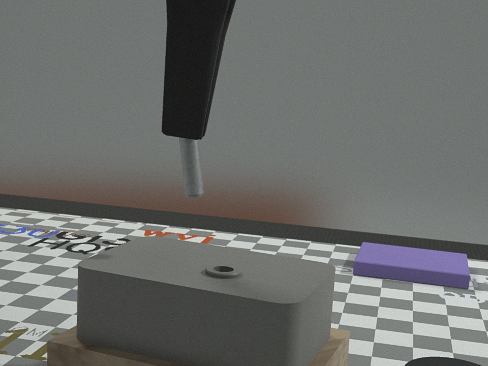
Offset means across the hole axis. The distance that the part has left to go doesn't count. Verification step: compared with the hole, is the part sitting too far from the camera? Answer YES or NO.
YES
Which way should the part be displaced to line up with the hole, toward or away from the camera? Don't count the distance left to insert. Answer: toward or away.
toward
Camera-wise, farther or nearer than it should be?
Farther
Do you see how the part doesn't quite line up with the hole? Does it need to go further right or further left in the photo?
It needs to go further right.
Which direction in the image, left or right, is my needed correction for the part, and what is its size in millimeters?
Right, 11.0 mm
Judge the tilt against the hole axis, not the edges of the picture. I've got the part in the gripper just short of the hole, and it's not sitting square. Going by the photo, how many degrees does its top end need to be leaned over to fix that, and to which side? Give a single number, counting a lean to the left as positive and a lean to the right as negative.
-9°
